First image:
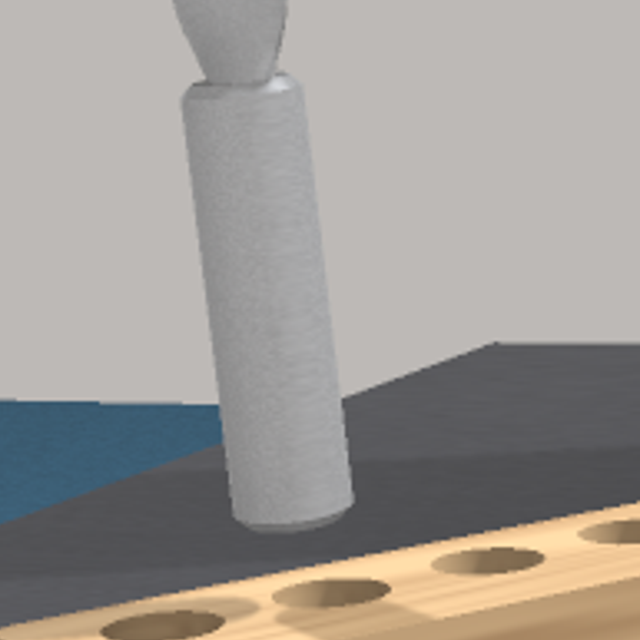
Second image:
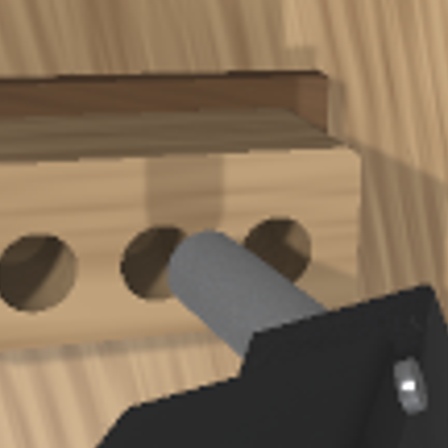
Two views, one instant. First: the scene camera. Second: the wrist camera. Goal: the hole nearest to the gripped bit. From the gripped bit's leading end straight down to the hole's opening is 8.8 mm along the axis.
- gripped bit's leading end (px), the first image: [294, 519]
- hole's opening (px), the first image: [331, 592]
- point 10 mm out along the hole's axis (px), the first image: [324, 498]
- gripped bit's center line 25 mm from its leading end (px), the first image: [264, 278]
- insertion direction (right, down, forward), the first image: [0.06, 0.99, 0.13]
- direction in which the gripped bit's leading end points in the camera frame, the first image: [0.11, 0.98, 0.18]
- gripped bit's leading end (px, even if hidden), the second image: [203, 267]
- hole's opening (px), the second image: [160, 263]
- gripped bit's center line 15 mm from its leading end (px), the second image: [237, 295]
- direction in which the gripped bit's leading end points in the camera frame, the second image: [-0.49, -0.15, 0.86]
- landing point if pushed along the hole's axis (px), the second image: [188, 250]
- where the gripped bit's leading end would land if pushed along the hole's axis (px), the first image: [301, 603]
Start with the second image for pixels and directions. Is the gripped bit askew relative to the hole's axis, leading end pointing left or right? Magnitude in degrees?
4 degrees left
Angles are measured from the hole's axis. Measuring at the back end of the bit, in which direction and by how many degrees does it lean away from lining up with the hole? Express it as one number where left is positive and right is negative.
-4°
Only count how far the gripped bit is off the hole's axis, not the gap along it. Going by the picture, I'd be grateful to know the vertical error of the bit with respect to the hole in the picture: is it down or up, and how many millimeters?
Up, 1.4 mm
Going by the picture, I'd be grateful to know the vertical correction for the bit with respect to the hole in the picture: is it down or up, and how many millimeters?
Down, 1.4 mm
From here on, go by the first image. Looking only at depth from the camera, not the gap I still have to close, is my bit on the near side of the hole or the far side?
It's on the near side.
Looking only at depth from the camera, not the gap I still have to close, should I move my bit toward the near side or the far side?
Toward the far side.
